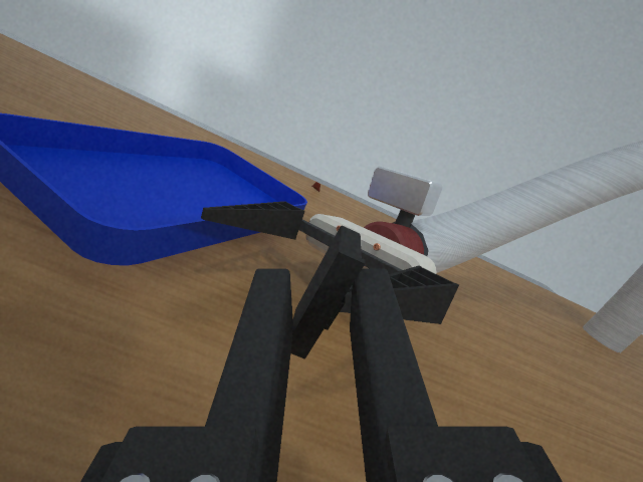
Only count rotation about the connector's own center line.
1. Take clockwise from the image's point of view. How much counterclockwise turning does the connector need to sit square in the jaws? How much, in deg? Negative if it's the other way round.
24

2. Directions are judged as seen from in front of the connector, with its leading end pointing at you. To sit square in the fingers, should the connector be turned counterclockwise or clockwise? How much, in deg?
clockwise, 24 deg

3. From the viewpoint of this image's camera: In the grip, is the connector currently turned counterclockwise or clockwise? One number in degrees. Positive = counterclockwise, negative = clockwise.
-24

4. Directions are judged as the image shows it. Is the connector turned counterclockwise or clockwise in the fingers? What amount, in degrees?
clockwise, 24 deg
